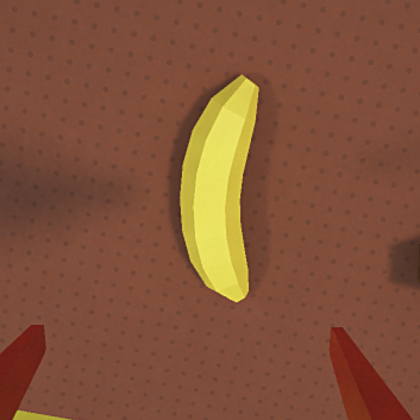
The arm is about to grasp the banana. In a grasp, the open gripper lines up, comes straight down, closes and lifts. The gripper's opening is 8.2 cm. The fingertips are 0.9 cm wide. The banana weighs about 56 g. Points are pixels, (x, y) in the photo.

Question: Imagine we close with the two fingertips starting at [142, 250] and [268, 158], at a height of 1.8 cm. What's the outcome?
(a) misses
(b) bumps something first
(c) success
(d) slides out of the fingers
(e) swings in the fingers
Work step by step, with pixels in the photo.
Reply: Way in: clear.
The fingers overlap it by 0.9 cm from their tips.
They meet a corner or a slope.
That's too steep for friction to hold.
Answer: d
